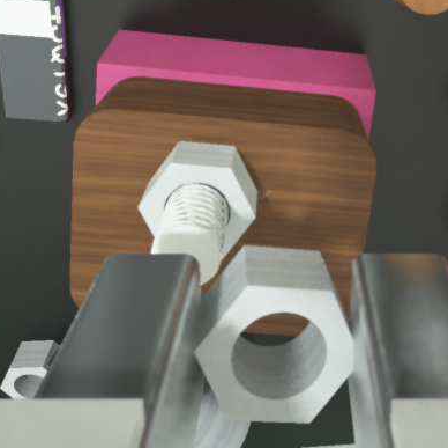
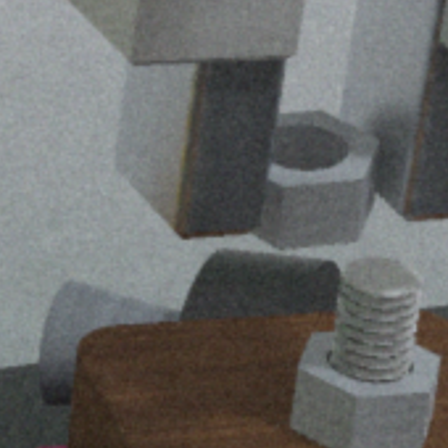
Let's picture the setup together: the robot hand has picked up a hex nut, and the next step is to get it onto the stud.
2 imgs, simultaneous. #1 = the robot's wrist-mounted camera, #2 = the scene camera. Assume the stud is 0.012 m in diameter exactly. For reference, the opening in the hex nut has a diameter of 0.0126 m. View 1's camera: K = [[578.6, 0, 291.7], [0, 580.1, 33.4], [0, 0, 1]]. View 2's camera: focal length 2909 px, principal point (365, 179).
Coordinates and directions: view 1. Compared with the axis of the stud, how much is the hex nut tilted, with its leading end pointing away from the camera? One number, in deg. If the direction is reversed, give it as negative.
+5.0
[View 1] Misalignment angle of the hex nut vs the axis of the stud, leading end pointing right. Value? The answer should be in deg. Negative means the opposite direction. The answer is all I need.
-5.0
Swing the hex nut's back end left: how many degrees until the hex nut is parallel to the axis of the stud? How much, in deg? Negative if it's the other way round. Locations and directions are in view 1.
+5.0
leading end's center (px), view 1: (272, 307)
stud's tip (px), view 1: (185, 258)
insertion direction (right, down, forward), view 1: [-0.03, -0.23, 0.97]
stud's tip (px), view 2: (382, 274)
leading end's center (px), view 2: (298, 211)
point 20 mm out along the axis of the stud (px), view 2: (401, 146)
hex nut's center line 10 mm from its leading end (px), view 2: (303, 148)
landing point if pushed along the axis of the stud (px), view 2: (289, 281)
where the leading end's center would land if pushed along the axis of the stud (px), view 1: (272, 261)
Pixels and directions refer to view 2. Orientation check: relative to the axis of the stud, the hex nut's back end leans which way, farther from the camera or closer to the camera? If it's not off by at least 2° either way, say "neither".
closer
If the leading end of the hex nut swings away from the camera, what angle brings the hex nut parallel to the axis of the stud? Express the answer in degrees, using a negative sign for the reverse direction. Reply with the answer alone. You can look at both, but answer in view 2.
-6.5
